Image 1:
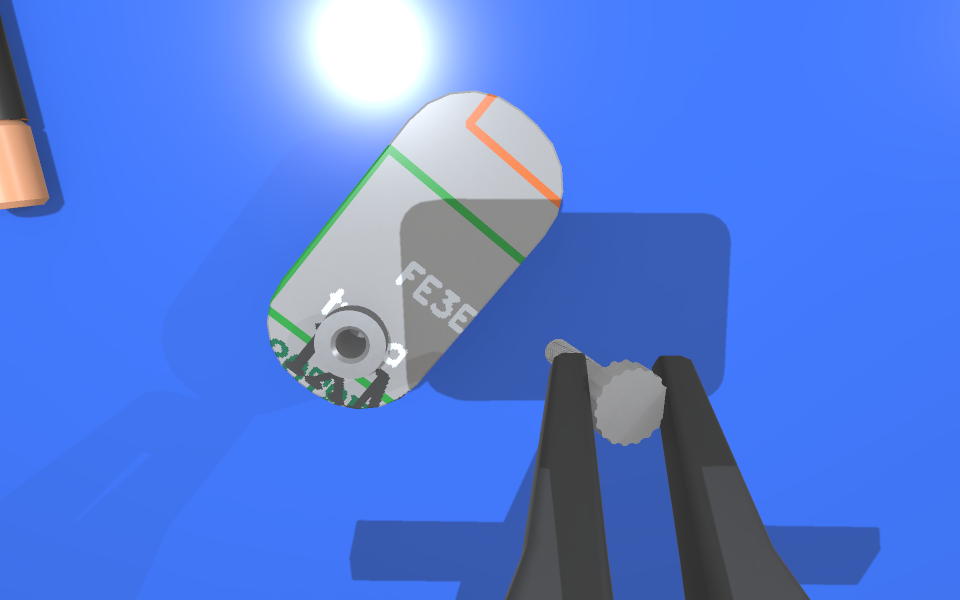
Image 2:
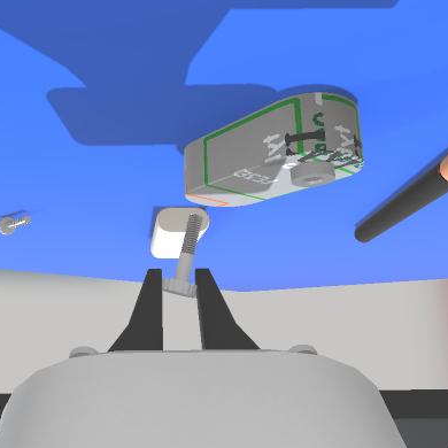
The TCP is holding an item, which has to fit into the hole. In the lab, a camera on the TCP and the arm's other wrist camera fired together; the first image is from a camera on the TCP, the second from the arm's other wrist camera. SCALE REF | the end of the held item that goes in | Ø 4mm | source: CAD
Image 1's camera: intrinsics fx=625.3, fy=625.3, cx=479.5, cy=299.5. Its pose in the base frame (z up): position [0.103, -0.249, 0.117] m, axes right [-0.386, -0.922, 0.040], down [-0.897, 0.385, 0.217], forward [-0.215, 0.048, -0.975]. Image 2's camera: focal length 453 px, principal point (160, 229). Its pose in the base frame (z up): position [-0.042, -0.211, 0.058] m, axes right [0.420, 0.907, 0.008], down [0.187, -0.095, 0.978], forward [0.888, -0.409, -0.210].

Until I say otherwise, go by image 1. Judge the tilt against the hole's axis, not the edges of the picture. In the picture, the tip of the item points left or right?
left
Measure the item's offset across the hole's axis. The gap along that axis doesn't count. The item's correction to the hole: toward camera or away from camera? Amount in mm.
Away from camera, 2.6 mm.
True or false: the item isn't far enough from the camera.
True
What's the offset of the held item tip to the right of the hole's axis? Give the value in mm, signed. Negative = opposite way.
31.8
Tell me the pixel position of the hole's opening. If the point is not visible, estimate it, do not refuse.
(350, 345)
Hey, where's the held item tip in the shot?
(556, 351)
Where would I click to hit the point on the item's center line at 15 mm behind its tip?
(604, 386)
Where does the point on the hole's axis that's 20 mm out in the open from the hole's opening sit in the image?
(324, 389)
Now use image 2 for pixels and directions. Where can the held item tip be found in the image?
(196, 215)
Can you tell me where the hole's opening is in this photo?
(313, 180)
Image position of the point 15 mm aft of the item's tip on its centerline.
(183, 268)
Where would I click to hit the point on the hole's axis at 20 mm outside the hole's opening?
(319, 253)
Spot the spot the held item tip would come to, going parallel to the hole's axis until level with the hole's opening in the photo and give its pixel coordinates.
(195, 184)
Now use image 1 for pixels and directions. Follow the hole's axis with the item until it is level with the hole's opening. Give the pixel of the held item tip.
(547, 334)
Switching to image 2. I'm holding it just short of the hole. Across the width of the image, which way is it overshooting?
To the left.
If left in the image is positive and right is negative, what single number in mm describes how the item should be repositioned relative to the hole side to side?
-31.6 mm
